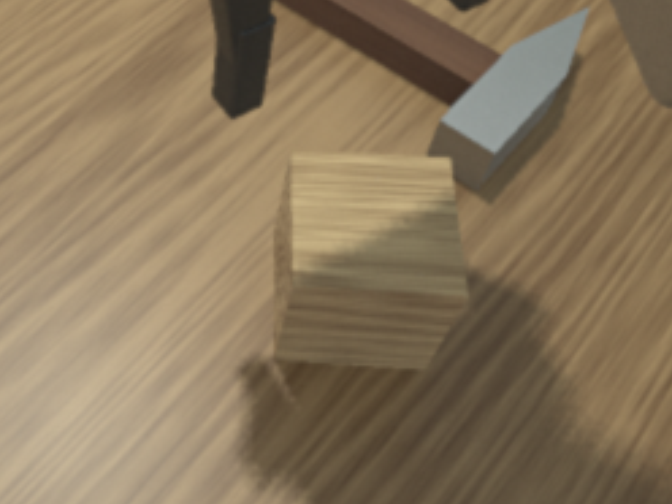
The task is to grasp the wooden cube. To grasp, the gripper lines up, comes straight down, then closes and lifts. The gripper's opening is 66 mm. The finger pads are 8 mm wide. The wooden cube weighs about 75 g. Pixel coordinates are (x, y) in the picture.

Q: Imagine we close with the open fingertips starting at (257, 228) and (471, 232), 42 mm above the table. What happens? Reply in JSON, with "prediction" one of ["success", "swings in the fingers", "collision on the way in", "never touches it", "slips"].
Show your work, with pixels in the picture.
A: Way in: clear.
The fingers overlap it by 8 mm from their tips.
Width at the pads: 50 mm
Once gripped, the pads press on it head-on.
Weight: about 75 g
Center of mass: (359, 261), 1 mm horizontally from the middle of where it's gripped
The pads can hold that.
Answer: {"prediction": "success"}
